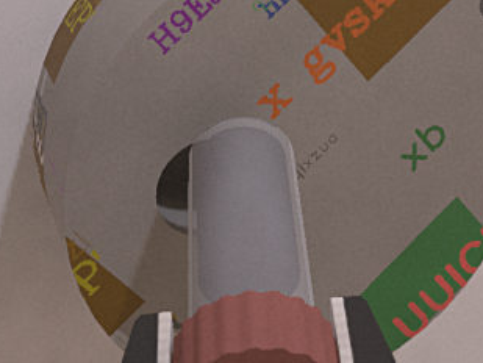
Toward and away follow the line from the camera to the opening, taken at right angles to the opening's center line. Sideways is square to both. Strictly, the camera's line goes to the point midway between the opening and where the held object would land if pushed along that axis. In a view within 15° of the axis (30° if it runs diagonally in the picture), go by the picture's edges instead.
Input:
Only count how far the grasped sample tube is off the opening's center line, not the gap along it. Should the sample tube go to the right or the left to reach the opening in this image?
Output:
The left
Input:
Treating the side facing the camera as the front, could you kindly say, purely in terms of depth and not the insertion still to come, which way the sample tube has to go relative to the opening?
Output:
Toward the back
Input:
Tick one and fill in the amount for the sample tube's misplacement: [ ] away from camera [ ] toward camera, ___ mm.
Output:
Toward camera, 7.0 mm
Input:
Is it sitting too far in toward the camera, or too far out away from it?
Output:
Too far in toward the camera
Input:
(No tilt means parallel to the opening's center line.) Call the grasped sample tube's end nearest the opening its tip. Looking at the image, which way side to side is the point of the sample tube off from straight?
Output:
Right
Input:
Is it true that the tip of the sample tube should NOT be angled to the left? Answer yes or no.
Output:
no
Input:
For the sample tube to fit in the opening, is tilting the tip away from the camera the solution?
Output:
Yes
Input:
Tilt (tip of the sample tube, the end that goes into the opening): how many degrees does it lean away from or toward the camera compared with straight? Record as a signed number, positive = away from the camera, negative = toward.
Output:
-3°
